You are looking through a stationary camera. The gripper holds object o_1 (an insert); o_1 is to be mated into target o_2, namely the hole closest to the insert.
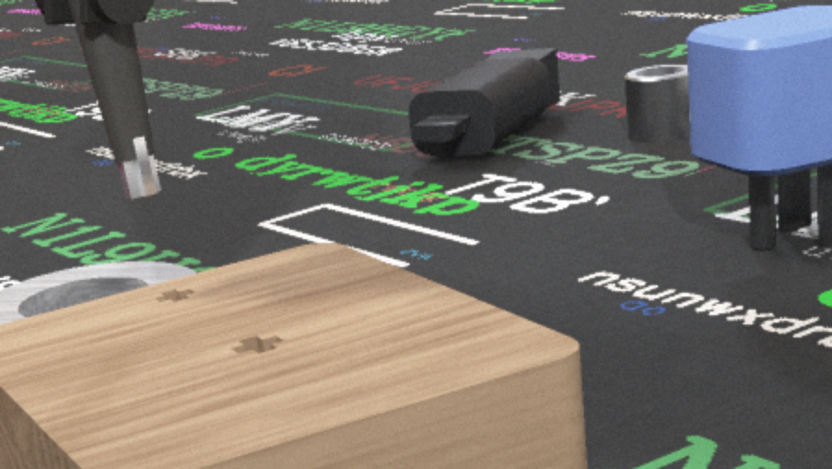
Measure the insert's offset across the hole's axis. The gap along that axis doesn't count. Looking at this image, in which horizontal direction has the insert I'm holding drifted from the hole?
To the left.
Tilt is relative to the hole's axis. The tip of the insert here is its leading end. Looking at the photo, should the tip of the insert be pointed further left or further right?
It should be pointed further left.
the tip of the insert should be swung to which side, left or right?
left
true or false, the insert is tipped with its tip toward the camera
true
